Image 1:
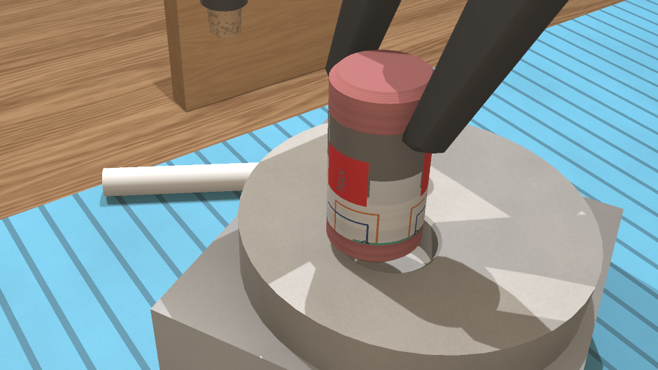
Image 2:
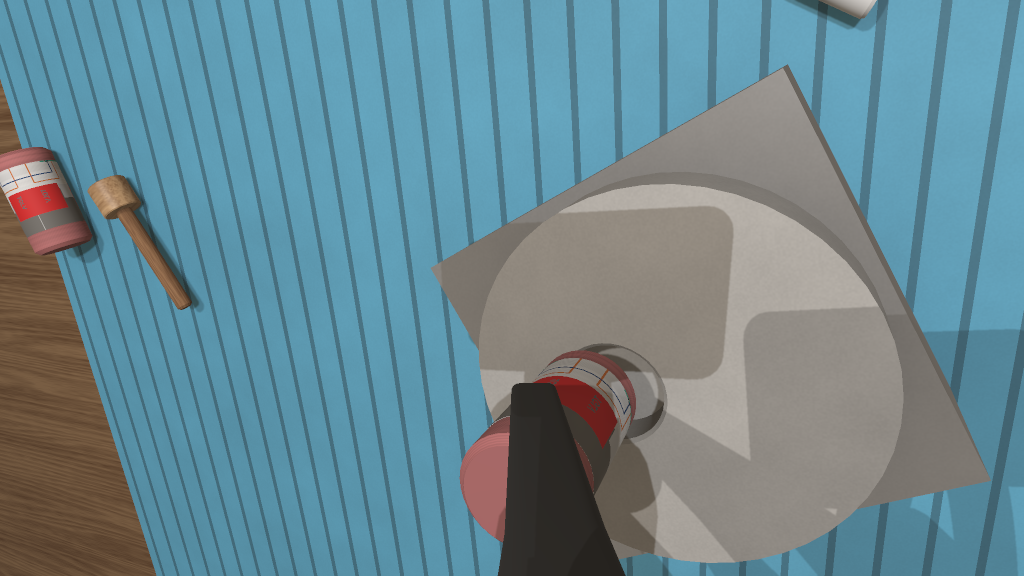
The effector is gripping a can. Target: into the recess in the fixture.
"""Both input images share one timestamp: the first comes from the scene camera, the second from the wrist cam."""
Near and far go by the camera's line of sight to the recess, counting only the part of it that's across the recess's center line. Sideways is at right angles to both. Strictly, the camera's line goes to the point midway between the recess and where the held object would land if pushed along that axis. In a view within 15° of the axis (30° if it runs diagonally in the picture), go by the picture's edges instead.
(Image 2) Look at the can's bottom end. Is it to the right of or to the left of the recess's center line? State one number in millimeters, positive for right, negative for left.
-5
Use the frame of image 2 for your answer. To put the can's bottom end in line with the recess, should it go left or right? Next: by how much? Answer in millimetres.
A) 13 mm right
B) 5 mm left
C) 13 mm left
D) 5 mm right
D
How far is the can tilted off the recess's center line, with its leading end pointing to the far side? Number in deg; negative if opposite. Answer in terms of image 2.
3
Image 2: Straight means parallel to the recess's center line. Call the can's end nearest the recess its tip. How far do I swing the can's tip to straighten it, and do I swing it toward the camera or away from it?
3°, toward the camera
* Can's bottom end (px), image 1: (373, 235)
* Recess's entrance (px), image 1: (389, 235)
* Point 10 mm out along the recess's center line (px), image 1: (392, 209)
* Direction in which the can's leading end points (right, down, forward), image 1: [-0.01, 0.82, 0.58]
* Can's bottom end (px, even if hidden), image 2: (588, 394)
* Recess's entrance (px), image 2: (610, 395)
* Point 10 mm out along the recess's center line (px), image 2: (600, 412)
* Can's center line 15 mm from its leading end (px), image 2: (571, 418)
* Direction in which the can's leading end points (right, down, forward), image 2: [0.39, -0.26, 0.88]
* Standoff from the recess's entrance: 2 mm
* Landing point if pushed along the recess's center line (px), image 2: (591, 390)
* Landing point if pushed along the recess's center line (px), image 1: (373, 241)
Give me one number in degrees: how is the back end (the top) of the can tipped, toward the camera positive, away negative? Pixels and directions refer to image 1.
-3°
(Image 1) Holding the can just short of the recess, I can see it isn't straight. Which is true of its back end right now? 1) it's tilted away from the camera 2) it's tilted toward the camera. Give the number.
1
